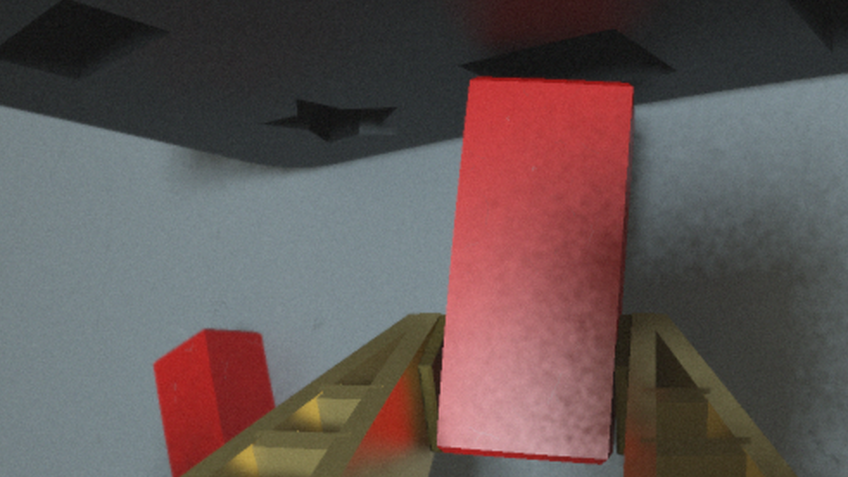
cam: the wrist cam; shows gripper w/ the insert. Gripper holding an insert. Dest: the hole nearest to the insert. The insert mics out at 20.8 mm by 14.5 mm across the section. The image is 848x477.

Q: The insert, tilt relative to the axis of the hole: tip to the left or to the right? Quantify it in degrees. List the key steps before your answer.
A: Tip at (556, 96)
30 mm back along its center line: (538, 319)
If it were straight, that would be at (555, 320)
The difference has a component of 17.1 px to the left
At about 7.79 px/mm, that's 17.1 / 7.79 = 2.2 mm
Its rear end leans asin(2.2 / 30) = 4° that way, so its tip points to the right
=> right, 4 degrees
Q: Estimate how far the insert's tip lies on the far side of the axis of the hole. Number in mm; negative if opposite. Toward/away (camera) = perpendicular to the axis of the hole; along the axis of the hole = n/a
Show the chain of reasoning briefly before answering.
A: Tip at (556, 96), hole at (568, 67)
Gap along the axis ≈ 3.3 mm
Pushed straight in, it lands at (557, 73)
Its miss has a component of 6.1 px further from the camera
Scale that way ≈ 2.53 px/mm
Offset = 6.1 / 2.53 = 2.4 mm
=> 2.4
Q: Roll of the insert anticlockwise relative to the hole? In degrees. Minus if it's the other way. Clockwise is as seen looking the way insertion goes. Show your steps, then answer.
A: Across its tip, its midline runs from (486, 93) to (628, 99)
Matched to the hole, that would run from (499, 104) to (619, 87)
So it's rolled about 27° clockwise
=> -27
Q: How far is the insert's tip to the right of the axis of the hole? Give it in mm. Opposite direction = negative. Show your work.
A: Tip at (556, 96), hole at (568, 67)
Gap along the axis ≈ 3.3 mm
Pushed straight in, it lands at (557, 73)
Its miss has a component of 11.3 px to the left
Scale that way ≈ 7.49 px/mm
Offset = 11.3 / 7.49 = 1.5 mm
=> -1.5
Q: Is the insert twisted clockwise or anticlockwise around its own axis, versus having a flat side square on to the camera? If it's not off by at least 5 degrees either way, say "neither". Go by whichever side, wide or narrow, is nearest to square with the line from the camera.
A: anticlockwise
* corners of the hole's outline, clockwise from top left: (457, 65), (613, 28), (678, 71), (532, 99)
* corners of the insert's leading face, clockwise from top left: (477, 76), (627, 82), (629, 115), (494, 109)
